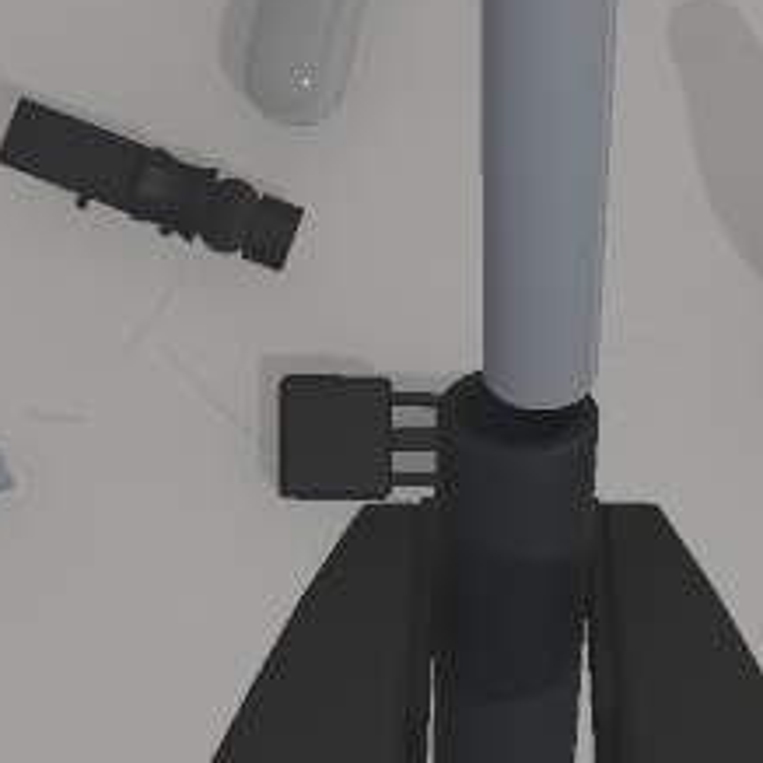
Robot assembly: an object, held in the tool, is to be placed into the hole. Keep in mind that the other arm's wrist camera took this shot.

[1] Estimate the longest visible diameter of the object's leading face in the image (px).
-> 115
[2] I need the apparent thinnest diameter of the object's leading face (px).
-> 76
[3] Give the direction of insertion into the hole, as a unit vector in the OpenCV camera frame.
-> [-0.03, 0.79, 0.61]
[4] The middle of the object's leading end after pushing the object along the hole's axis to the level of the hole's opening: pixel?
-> (536, 446)
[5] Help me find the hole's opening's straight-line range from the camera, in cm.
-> 15.2 cm
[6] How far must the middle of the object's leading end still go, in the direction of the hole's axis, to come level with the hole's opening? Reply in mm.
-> 6.8 mm
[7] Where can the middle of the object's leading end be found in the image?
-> (540, 370)
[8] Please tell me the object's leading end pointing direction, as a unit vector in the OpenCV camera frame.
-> [-0.01, 0.69, 0.73]
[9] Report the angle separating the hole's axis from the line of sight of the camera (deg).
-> 56
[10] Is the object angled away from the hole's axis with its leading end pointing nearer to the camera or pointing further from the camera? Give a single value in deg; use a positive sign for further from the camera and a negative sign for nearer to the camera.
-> 9
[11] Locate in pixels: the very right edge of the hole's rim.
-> (580, 410)
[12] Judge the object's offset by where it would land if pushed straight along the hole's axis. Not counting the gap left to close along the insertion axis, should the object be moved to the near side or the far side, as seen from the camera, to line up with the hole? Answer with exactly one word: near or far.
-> far
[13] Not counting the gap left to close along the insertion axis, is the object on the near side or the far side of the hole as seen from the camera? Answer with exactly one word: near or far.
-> near
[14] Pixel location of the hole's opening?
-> (517, 407)
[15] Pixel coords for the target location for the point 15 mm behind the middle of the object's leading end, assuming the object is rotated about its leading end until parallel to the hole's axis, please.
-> (548, 186)
